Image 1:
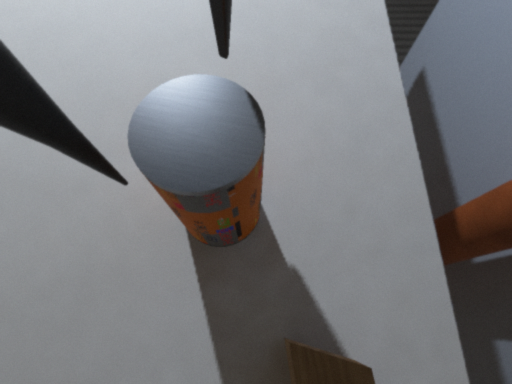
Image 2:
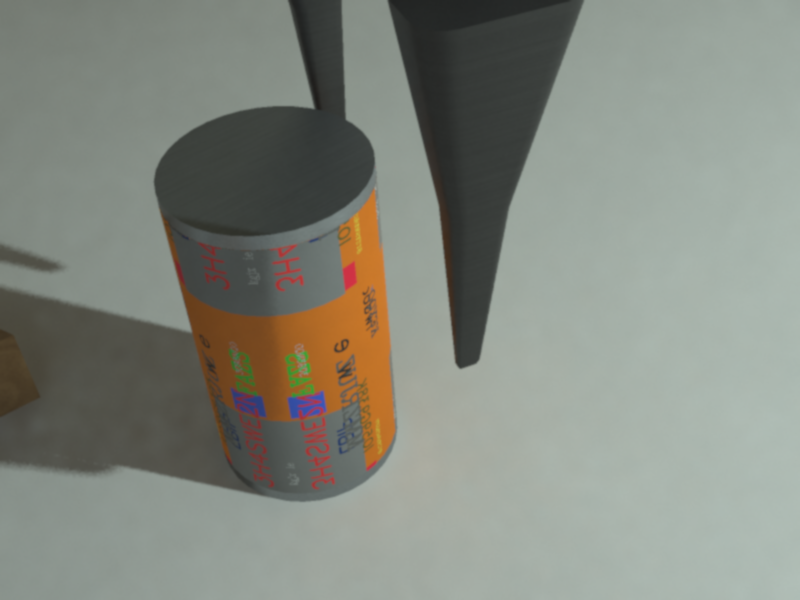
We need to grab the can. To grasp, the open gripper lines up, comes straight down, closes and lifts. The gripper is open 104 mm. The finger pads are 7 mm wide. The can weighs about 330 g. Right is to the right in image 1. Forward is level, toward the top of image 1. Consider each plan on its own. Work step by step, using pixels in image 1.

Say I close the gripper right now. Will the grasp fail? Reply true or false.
Open fingertips: [124, 180] and [222, 57]
Their height above the table: 89 mm
Way in: clear.
The fingers overlap it by 33 mm from their tips.
They meet a corner or a slope.
That's too steep for friction to hold.
Answer: true

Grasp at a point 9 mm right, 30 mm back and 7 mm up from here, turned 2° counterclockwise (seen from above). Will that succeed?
Open fingertips: [130, 231] and [231, 85]
Their height above the table: 96 mm
Way in: clear.
The fingers overlap it by 26 mm from their tips.
Width at the pads: 64 mm
Once gripped, the pads press on it about 10° from head-on.
Weight: about 330 g
Center of mass: [212, 179], 10 mm horizontally from the middle of where it's gripped
The pads can hold that.
Answer: Yes.

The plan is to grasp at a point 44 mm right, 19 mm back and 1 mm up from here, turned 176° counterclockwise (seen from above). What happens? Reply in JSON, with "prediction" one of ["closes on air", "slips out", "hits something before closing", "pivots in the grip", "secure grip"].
Open fingertips: [195, 209] and [294, 82]
Their height above the table: 90 mm
Way in: a finger hits the can at [186, 190].
Answer: {"prediction": "hits something before closing"}

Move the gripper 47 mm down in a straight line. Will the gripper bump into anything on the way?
Path of the gripper's tip: [178, 113] to [192, 151]
Height above the table: 89 mm to 42 mm
Nothing is in the way.
Answer: No

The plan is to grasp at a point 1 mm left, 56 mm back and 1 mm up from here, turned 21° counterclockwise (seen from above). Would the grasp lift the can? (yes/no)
Open fingertips: [137, 296] and [188, 119]
Their height above the table: 90 mm
Way in: a finger hits the can at [171, 81].
Answer: no

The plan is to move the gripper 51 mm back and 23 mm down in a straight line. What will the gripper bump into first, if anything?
Path of the gripper's tip: [178, 113] to [178, 204]
Height above the table: 89 mm to 66 mm
After 49 mm, a finger hits the can at [222, 78].
Answer: The can
